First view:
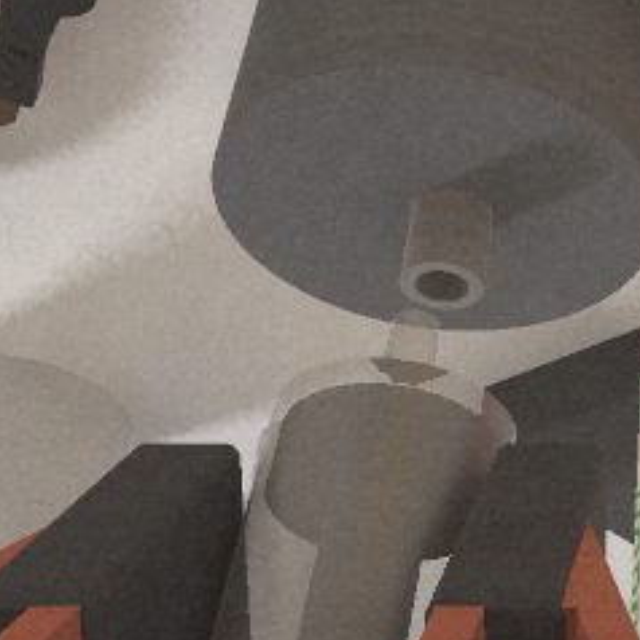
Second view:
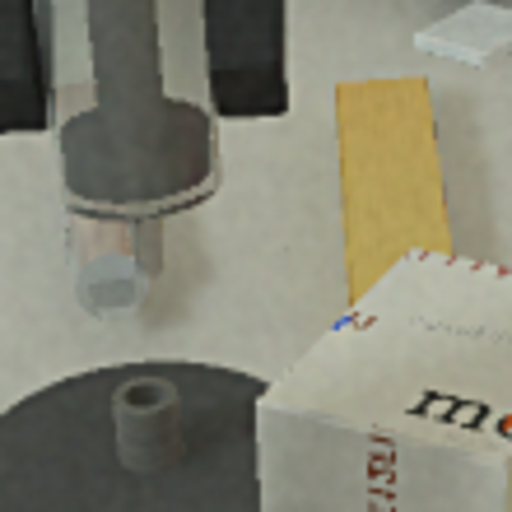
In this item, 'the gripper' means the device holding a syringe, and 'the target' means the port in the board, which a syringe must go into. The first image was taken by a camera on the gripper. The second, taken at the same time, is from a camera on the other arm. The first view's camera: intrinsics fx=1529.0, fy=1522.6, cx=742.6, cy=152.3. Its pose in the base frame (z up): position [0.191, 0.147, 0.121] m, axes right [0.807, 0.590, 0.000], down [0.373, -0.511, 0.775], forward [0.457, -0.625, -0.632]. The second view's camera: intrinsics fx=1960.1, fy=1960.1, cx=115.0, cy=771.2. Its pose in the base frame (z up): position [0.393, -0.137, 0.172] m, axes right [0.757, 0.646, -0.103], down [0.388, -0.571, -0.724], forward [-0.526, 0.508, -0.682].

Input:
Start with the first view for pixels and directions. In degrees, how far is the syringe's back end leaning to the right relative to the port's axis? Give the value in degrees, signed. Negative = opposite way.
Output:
-2
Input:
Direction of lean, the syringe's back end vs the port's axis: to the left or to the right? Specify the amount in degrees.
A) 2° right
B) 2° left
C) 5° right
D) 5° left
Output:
B
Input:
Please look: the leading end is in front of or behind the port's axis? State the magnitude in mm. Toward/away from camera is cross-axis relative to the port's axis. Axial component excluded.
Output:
11.2 mm in front
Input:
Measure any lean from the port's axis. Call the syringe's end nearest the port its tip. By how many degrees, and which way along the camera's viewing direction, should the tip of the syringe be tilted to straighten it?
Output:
4° toward the camera
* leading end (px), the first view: [416, 322]
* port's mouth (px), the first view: [441, 286]
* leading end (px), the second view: [149, 270]
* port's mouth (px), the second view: [145, 395]
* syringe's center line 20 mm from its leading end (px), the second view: [132, 120]
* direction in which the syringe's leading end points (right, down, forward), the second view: [0.11, 0.77, 0.62]
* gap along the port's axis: 11.7 mm
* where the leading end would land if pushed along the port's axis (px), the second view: [157, 348]
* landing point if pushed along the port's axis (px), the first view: [433, 220]
